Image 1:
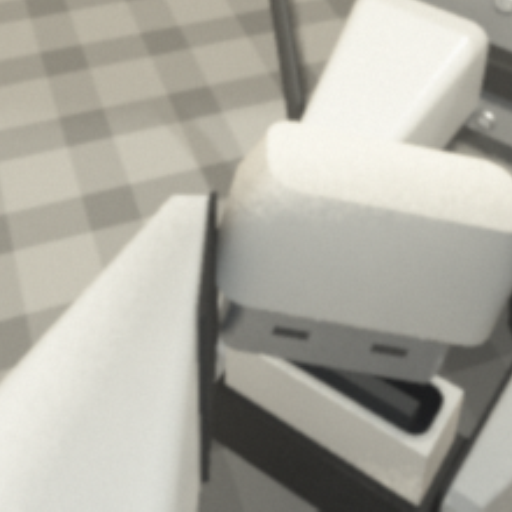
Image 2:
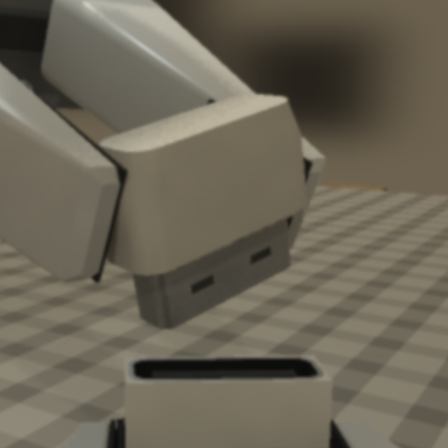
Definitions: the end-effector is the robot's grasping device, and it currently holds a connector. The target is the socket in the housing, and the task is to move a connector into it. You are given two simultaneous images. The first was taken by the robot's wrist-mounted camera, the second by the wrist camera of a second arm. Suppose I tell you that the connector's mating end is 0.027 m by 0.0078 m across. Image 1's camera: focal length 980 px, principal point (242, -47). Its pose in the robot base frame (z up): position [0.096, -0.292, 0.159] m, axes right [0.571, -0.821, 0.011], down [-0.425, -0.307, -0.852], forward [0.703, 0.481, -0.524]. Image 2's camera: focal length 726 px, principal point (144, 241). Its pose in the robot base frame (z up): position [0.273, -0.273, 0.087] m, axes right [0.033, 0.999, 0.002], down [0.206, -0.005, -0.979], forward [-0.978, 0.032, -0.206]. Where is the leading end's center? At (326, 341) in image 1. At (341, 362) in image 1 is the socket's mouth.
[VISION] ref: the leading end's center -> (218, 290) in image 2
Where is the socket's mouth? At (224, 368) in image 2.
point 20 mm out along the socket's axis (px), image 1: (350, 259)
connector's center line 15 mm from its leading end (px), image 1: (363, 253)
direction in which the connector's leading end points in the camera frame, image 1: [-0.24, 0.85, 0.46]
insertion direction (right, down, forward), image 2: [0.00, 0.98, 0.19]
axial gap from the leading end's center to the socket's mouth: 10.8 mm
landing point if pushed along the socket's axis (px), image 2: (217, 356)
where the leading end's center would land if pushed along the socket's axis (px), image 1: (322, 394)

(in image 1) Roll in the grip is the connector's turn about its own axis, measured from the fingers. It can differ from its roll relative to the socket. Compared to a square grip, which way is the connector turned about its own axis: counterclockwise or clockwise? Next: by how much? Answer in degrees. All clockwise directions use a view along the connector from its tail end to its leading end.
1° counterclockwise

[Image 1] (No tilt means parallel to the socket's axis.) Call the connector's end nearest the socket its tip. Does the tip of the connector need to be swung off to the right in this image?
Yes.

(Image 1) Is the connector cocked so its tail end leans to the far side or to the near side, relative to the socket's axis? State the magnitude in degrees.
6° to the far side

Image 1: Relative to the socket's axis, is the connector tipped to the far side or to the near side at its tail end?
far side

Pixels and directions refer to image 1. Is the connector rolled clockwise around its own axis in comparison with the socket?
no

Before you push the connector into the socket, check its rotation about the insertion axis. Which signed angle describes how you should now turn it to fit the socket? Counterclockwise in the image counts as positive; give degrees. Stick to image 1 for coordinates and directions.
-34°

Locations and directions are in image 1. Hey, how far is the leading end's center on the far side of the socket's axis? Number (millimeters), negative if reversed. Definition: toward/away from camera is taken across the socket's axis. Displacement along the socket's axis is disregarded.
-5.0

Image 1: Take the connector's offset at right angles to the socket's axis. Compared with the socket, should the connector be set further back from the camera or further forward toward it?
Further back

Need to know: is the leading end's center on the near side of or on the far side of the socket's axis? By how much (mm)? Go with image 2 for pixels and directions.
5.3 mm to the far side
